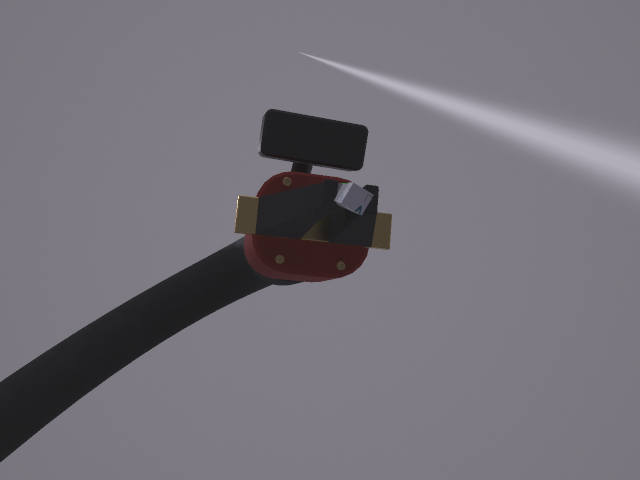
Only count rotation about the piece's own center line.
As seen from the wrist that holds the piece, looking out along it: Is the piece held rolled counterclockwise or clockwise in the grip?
counterclockwise
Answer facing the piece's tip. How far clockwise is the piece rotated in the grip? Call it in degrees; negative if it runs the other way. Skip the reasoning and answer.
23
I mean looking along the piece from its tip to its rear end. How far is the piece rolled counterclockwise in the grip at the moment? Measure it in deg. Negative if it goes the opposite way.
-23
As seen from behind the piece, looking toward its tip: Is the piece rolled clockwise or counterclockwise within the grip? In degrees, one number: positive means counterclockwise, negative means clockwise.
23
